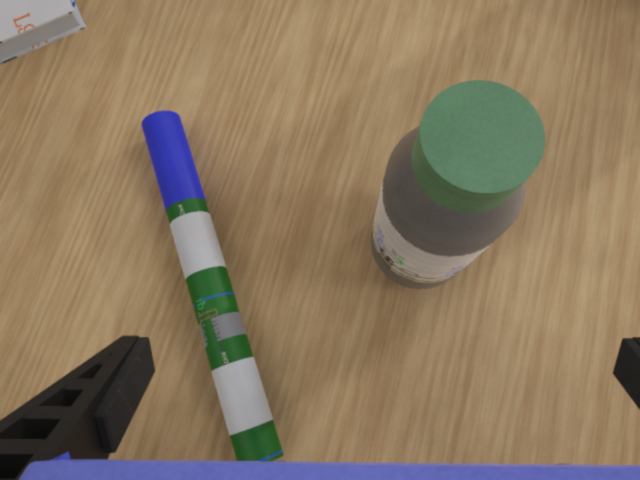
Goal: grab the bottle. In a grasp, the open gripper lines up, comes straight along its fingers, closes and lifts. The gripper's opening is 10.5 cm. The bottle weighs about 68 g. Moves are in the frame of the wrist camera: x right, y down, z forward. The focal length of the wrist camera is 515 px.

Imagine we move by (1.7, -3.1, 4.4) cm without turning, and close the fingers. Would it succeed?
Yes.
